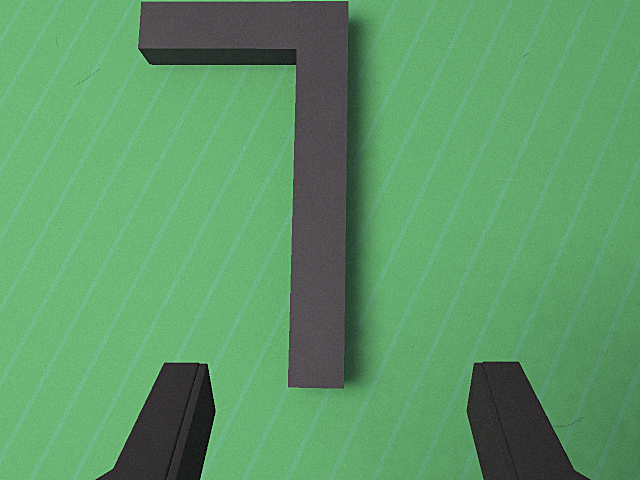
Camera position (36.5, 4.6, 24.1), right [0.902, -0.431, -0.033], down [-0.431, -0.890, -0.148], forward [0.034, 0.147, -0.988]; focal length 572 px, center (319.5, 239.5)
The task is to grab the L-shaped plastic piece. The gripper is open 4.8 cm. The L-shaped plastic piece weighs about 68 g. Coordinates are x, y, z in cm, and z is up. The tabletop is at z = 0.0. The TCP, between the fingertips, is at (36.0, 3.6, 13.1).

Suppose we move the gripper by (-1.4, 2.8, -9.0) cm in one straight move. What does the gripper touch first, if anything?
Nothing

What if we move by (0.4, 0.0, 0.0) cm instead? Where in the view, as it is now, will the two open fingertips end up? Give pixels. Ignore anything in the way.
(229, 378) and (486, 378)

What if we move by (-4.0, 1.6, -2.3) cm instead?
(47, 389) and (256, 388)
